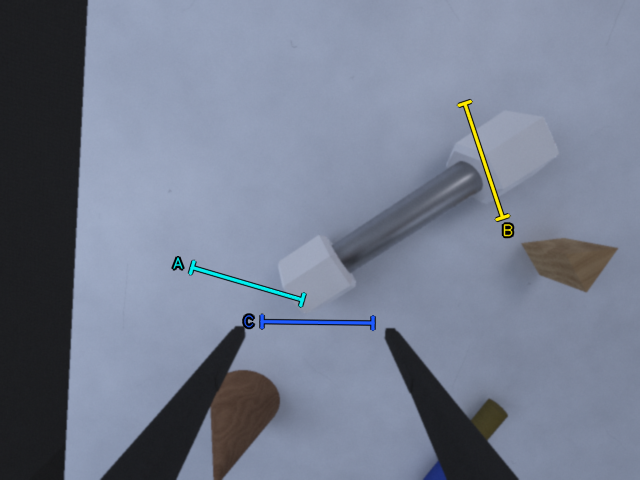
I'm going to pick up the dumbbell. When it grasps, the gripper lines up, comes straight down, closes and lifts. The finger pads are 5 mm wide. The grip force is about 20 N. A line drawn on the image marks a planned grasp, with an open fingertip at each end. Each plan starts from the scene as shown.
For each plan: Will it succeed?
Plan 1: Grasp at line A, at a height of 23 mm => No.
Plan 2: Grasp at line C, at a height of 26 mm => No.
